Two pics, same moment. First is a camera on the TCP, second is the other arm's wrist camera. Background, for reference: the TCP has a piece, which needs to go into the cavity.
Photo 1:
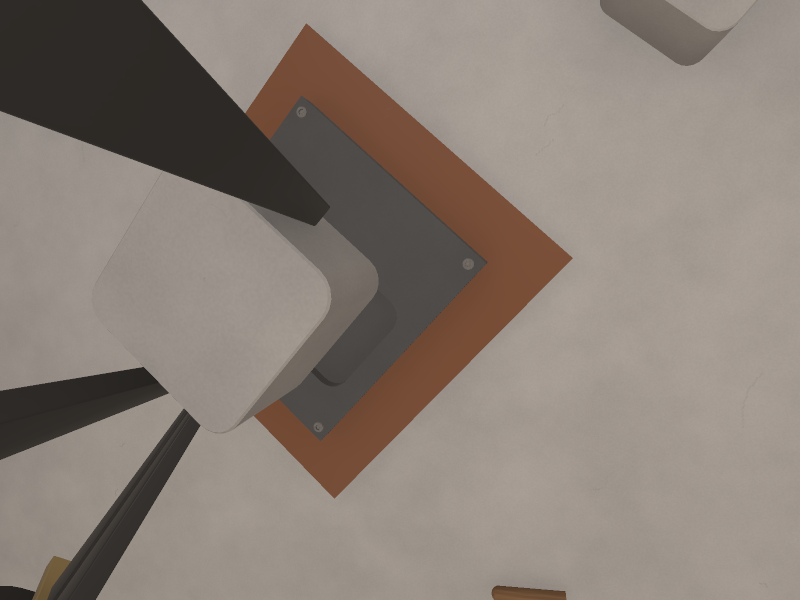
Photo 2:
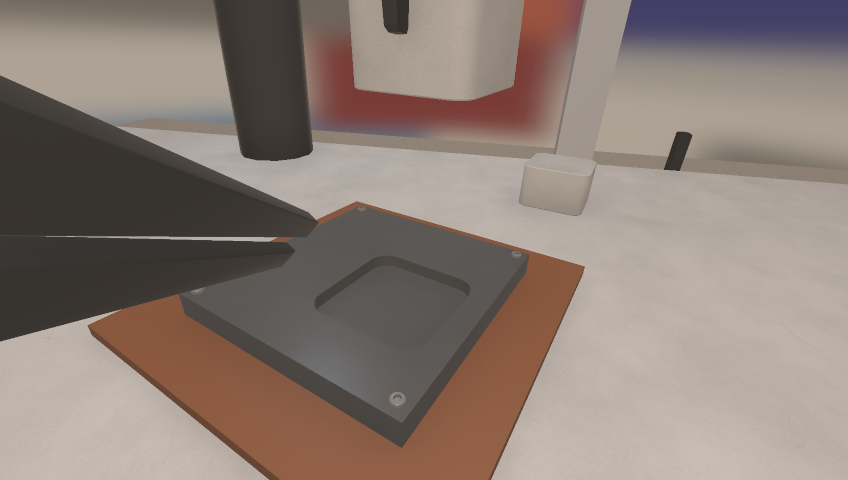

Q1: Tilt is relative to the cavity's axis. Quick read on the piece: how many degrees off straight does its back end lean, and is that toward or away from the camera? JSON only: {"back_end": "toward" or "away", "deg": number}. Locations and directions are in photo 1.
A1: {"back_end": "away", "deg": 1.8}

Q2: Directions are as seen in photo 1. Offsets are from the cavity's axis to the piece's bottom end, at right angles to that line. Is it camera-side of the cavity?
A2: Yes.

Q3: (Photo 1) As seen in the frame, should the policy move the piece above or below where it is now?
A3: Below

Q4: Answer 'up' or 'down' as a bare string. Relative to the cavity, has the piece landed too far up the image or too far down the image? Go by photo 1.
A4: up

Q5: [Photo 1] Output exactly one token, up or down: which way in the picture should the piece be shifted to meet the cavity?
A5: down
